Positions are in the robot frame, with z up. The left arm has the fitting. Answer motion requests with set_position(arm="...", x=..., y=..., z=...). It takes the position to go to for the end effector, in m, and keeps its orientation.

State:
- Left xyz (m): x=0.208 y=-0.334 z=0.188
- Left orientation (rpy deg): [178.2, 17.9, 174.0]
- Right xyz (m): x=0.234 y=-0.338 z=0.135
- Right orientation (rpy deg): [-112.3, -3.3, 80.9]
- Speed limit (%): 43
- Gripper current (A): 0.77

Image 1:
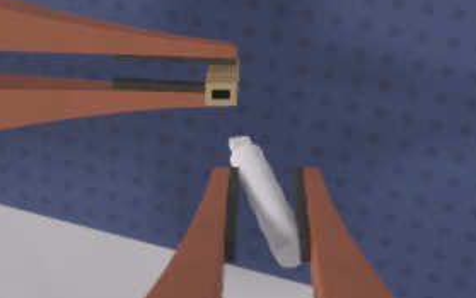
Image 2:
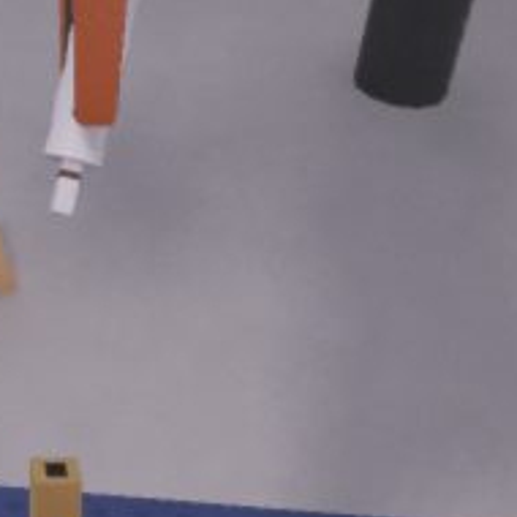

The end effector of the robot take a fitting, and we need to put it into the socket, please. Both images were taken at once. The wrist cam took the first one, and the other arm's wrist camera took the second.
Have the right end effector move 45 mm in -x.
set_position(arm="right", x=0.189, y=-0.338, z=0.135)
